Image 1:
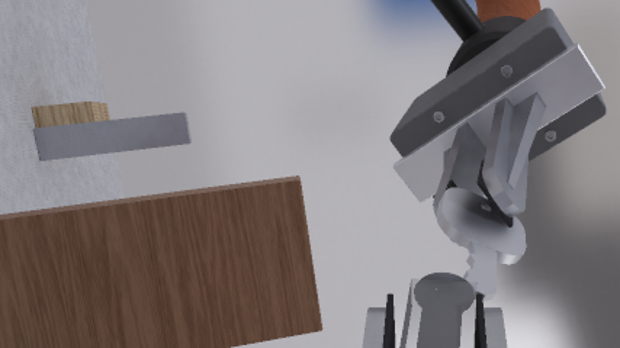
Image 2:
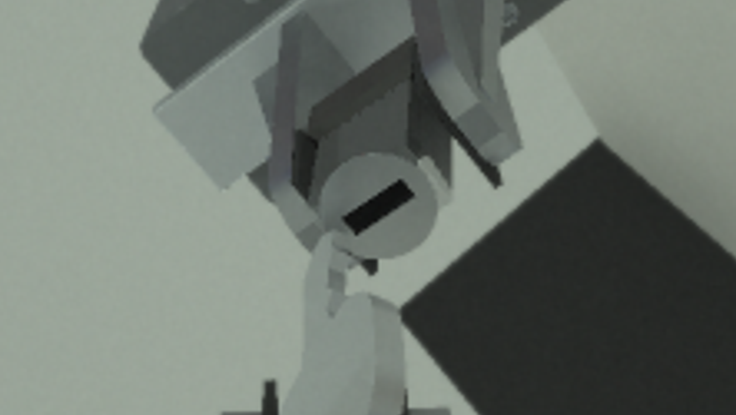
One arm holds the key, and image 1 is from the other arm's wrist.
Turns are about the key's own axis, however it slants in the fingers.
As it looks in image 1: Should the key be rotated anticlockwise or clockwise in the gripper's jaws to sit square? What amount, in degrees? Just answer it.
clockwise, 27°

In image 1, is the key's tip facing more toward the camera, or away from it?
toward
